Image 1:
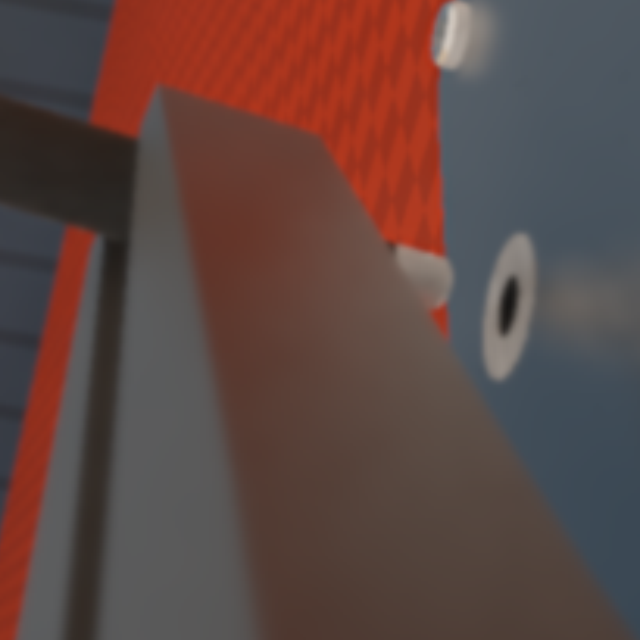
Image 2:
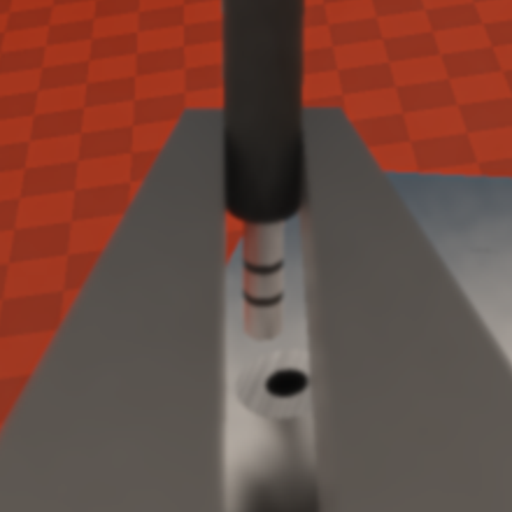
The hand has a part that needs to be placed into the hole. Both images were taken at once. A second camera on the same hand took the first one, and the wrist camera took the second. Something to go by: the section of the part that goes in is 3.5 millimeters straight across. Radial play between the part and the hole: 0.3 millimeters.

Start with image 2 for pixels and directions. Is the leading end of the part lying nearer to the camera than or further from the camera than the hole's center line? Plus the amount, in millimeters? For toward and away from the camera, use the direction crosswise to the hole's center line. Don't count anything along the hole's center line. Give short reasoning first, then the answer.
Image 2: leading end at (263, 332), hole at (286, 383)
Image 1: leading end at (444, 286), hole at (508, 306)
Let g be the gap along the axis, d the offset away from image 2's camera, and s the offset to the right in image 2
s ≈ -1.3 mm
In image 2 it looks 4.8 mm out along the axis: 0.76 g + 0.65 d = 4.8
In image 1 it looks 4.2 mm out along the axis: 0.95 g + 0.27 d - 0.14 s = 4.2
Solving: g = 3.2 mm, d = 3.7 mm
Answer: further, 3.7 mm

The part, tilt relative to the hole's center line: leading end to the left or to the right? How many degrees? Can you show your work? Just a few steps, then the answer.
Leading end at (263, 332)
30 mm back along its center line: (263, 34)
If it were straight, that would be at (211, 39)
The difference has a component of 51.7 px to the right
At about 12.57 px/mm, that's 51.7 / 12.57 = 4.1 mm
Its back end leans asin(4.1 / 30) = 8° that way, so its leading end points to the left
Answer: left, 8°

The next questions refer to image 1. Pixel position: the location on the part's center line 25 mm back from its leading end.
(77, 173)

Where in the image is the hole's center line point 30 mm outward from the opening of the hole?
(37, 224)

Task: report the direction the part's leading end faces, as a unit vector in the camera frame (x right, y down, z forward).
[0.94, 0.29, 0.18]

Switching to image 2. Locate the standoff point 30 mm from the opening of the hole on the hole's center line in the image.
(237, 93)

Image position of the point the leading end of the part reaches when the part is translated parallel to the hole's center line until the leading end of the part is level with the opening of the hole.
(267, 359)

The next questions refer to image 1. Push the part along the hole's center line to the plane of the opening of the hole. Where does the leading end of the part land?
(492, 295)

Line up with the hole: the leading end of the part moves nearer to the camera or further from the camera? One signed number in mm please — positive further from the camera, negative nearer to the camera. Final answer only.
-3.9

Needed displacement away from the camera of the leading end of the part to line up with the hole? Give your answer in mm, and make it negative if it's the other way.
-3.9
